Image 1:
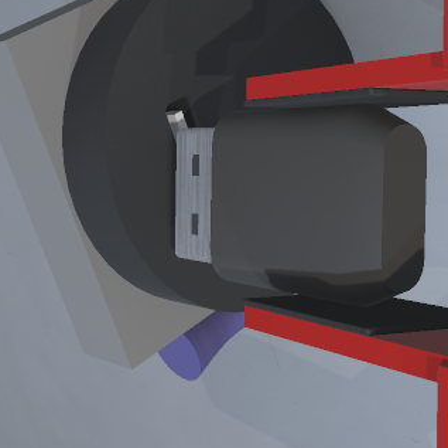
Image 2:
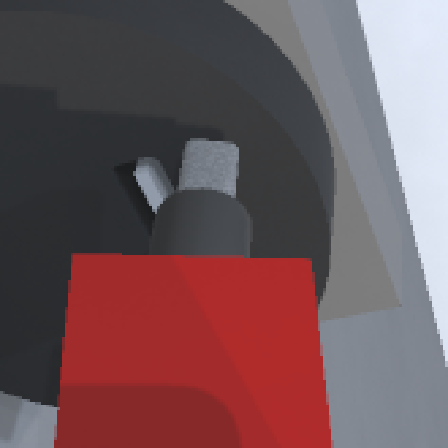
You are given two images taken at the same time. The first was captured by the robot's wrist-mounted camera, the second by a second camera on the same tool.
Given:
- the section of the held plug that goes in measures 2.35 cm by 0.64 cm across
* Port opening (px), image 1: [196, 158]
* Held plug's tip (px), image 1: [189, 192]
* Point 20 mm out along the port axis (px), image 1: [276, 158]
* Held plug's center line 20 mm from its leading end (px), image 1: [267, 198]
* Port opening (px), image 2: [169, 232]
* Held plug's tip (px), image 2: [207, 218]
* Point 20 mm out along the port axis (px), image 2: [146, 342]
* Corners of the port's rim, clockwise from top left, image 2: [107, 167], [156, 154], [226, 291], [181, 301]
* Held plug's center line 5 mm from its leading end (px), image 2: [204, 245]
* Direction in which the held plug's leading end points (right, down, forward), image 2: [0.09, -0.74, 0.67]
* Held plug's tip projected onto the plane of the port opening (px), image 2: [211, 198]
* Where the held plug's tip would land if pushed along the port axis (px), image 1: [175, 192]
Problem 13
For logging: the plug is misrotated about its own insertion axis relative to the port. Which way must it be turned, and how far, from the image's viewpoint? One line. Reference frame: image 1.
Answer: counterclockwise 25 degrees
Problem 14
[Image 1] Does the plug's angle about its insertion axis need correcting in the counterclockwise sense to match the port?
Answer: Yes.
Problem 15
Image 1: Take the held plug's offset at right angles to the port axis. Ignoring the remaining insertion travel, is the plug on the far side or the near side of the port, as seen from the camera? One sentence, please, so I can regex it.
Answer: It is on the near side.
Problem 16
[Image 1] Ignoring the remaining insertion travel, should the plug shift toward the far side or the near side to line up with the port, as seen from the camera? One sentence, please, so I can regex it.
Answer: It should shift toward the far side.
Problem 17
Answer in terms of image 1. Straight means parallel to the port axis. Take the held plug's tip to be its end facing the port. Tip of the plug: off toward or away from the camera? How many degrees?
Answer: Away, 2°
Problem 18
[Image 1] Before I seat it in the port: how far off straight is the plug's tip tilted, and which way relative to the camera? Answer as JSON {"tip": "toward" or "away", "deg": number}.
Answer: {"tip": "away", "deg": 2}
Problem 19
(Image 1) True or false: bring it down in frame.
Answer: False
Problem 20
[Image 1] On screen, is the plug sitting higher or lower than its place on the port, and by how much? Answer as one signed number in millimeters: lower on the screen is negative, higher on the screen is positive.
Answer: -6 mm
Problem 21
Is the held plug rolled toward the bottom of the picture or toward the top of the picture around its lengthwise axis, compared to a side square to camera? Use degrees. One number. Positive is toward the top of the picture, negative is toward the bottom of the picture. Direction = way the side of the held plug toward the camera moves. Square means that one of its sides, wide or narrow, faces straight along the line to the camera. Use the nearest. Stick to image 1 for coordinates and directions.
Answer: -4
